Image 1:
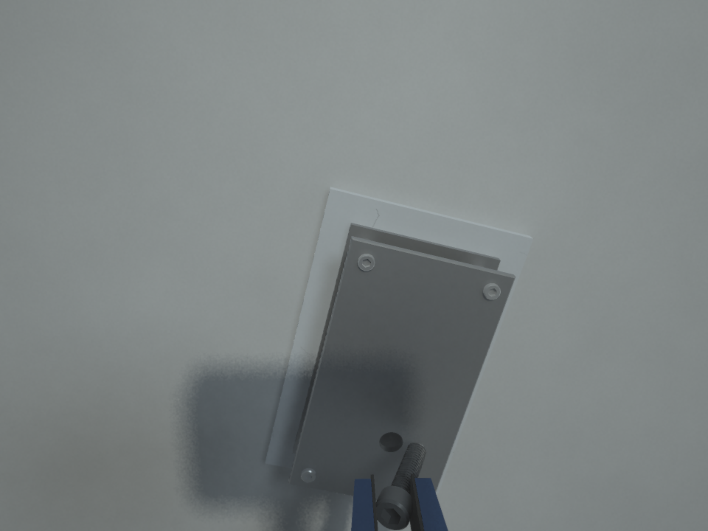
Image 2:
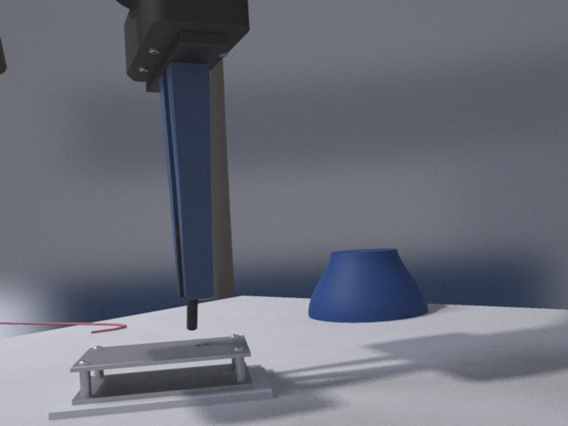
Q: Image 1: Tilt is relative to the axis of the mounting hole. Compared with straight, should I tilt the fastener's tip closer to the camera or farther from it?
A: Closer to the camera.

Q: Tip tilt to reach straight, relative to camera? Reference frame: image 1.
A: 5° toward the camera.

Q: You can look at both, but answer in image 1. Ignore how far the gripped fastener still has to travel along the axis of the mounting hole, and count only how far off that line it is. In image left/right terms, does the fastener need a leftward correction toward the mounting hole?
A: Yes

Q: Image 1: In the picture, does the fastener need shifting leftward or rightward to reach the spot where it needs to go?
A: It needs shifting leftward.

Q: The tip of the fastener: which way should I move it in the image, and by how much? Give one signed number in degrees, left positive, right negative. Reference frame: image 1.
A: 21°

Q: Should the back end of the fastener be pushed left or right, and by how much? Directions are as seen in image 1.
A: Right, 21°

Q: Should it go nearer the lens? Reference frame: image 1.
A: No

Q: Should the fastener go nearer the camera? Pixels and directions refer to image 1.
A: No

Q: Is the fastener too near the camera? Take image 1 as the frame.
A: Yes
